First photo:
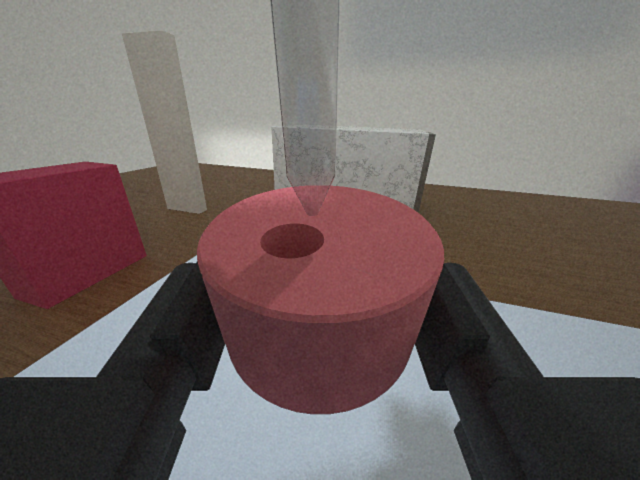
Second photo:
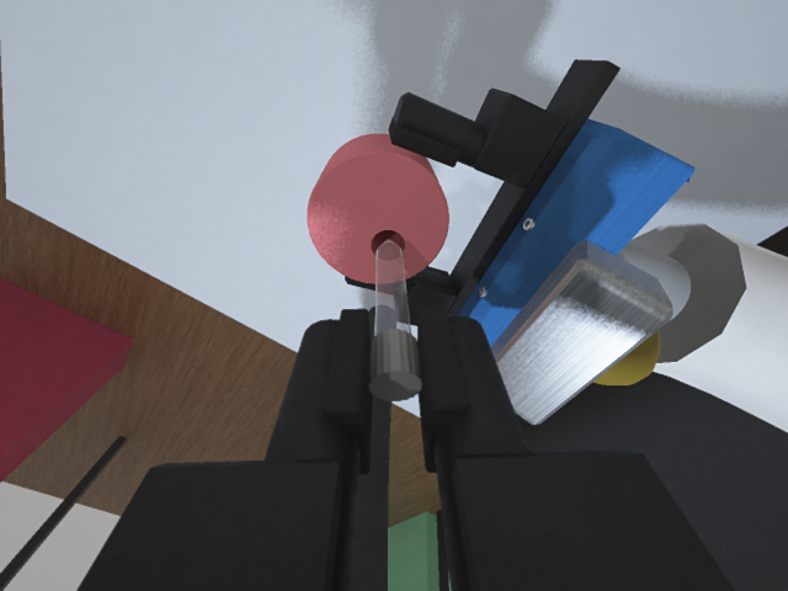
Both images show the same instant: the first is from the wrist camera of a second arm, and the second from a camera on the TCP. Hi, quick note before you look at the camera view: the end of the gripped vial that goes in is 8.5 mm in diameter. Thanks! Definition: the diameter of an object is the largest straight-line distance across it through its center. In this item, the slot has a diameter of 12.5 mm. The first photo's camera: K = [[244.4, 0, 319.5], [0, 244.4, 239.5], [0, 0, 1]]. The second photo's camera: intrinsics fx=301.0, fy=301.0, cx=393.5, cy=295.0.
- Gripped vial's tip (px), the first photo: [312, 213]
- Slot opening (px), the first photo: [292, 239]
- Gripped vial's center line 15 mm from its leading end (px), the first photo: [309, 127]
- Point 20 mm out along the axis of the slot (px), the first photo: [285, 128]
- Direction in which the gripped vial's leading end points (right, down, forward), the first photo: [0.01, 0.83, 0.56]
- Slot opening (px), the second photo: [388, 245]
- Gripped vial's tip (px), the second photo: [388, 242]
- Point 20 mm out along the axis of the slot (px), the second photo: [388, 276]
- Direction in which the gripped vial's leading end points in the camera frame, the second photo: [-0.04, -0.63, 0.77]
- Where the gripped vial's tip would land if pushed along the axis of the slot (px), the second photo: [388, 235]
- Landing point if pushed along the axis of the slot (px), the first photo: [312, 235]
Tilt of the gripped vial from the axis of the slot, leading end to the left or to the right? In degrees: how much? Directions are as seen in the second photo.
0.5 degrees left
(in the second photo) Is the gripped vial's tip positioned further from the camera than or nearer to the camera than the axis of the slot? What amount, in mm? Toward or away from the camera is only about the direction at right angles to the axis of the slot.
4.1 mm nearer
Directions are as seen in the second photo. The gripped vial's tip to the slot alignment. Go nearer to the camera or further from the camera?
Further
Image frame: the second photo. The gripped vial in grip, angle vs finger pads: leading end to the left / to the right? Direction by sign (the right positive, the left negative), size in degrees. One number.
-1.0
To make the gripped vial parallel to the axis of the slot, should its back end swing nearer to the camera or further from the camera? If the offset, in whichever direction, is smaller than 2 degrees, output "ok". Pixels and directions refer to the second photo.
ok
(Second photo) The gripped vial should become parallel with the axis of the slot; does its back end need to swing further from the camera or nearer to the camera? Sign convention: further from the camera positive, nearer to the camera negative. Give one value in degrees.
-1.4
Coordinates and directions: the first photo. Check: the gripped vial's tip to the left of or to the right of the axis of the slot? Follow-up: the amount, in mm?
4.0 mm right
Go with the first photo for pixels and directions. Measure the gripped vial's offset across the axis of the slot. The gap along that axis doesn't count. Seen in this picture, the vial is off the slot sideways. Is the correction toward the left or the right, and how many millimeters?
Toward the left, 4.0 mm
